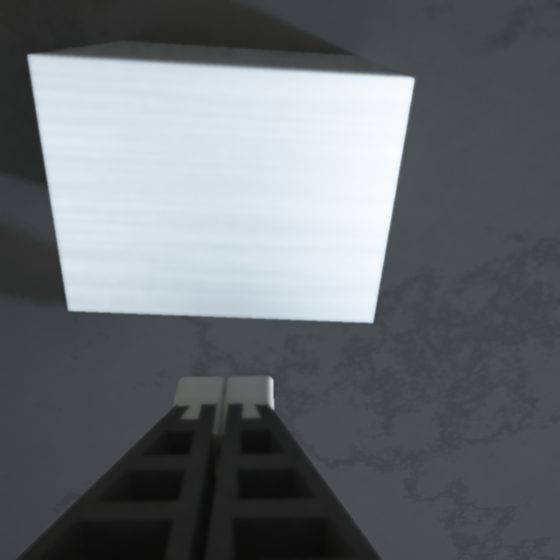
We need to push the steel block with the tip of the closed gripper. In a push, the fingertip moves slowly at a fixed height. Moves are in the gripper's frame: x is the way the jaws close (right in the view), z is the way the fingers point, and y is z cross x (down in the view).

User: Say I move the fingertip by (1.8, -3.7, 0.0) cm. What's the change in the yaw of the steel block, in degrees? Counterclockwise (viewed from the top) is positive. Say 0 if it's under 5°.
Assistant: 16
